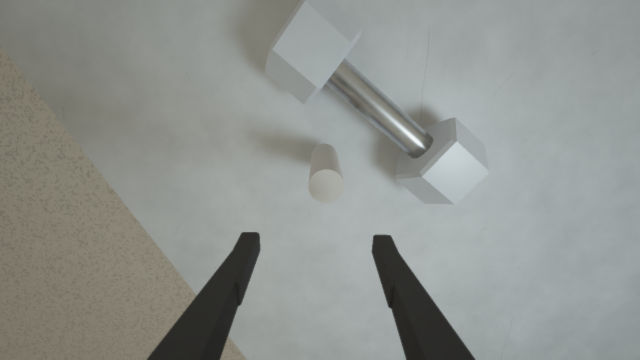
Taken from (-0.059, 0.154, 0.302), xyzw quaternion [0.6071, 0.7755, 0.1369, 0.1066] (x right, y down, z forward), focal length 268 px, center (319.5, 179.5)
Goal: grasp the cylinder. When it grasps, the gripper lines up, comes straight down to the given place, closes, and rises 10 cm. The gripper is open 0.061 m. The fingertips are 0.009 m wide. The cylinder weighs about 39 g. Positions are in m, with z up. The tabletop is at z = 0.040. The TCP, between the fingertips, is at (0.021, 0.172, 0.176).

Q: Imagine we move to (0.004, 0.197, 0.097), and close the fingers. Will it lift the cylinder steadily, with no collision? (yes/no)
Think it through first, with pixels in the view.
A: Open fingertips: (315, 176) and (390, 177)
Their height above the table: 0.057 m
Way in: a finger hits the cylinder at (311, 195).
Answer: no

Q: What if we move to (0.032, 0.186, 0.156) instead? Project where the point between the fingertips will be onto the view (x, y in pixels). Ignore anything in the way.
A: (335, 244)

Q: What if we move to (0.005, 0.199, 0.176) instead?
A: (372, 228)

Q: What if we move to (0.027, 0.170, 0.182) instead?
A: (309, 257)

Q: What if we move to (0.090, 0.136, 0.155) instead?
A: (243, 298)

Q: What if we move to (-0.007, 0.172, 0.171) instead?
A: (328, 194)

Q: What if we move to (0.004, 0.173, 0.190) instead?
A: (327, 230)

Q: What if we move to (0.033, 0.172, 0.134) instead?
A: (312, 223)

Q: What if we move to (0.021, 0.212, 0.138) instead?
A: (373, 224)
